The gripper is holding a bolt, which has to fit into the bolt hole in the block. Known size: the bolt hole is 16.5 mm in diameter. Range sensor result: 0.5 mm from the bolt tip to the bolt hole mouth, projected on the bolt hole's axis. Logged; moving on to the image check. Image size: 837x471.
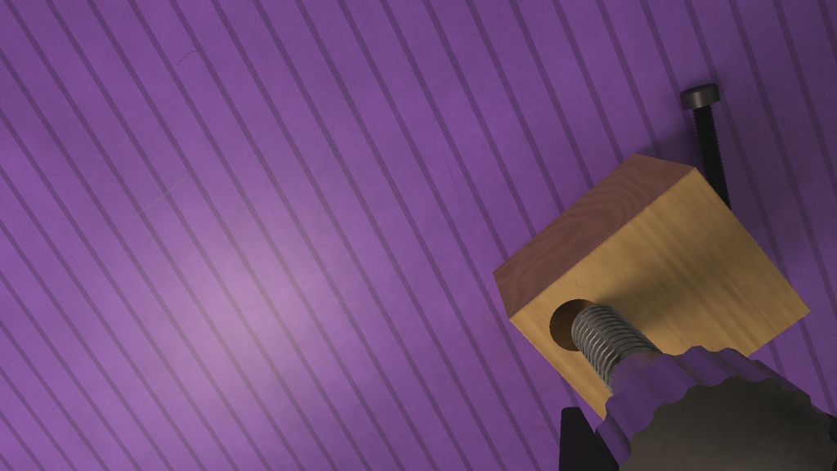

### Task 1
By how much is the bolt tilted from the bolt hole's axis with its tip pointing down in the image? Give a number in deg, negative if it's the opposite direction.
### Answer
0

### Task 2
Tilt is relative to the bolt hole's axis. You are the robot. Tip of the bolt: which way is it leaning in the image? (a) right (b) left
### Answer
b

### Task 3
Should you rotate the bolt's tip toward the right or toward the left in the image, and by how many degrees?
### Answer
Toward the right, 3°
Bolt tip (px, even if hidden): x=596, y=328
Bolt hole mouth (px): x=577, y=325
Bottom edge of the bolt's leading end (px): x=594, y=351
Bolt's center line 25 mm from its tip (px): x=633, y=370
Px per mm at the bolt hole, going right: 3.5
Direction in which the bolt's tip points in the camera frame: [-0.02, -0.23, 0.97]
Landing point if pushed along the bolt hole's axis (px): x=596, y=327
